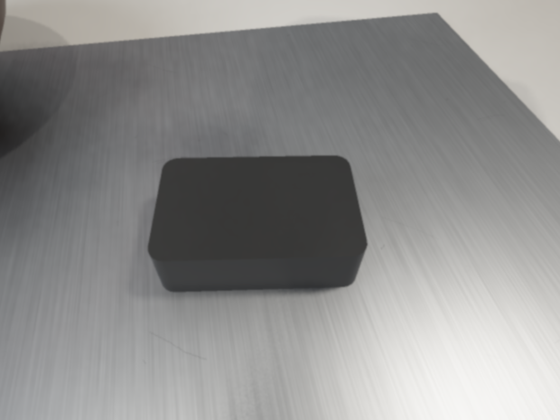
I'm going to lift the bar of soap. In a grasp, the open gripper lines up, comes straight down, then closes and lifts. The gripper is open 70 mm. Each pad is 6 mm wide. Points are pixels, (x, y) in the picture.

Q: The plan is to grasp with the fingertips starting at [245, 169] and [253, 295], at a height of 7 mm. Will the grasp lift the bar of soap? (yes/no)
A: yes
